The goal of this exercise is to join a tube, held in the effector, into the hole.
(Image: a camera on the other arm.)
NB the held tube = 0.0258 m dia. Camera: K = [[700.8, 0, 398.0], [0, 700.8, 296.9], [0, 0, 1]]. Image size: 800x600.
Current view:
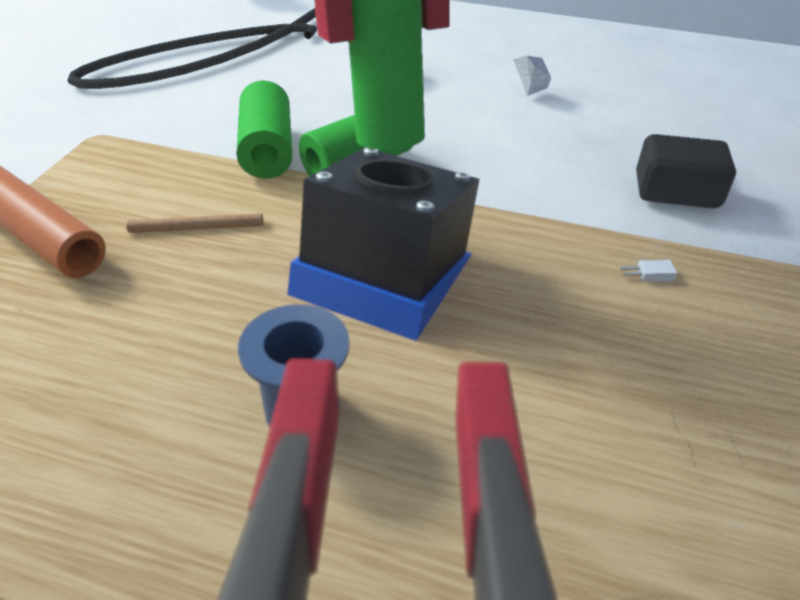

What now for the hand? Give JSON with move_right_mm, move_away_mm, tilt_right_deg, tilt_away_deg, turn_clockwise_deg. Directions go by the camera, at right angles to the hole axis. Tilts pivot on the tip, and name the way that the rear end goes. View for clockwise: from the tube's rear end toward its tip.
{"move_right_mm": 3.2, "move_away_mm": -3.6, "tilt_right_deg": 10, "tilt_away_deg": 3, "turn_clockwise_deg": 0}
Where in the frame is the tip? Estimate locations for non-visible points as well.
(390, 137)
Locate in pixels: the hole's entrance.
(394, 173)
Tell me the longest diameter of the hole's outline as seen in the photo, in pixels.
69
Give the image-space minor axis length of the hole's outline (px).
24
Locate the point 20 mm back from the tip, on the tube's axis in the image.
(387, 83)
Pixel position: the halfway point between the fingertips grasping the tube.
(384, 31)
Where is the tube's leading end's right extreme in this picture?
(425, 136)
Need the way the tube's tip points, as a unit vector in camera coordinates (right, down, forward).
[0.05, 0.84, 0.54]
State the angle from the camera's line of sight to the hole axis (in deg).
70.1
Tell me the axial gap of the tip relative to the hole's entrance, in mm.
12.4
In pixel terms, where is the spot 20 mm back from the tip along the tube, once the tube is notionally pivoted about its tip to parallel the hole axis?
(397, 83)
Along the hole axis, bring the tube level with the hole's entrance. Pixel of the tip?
(387, 168)
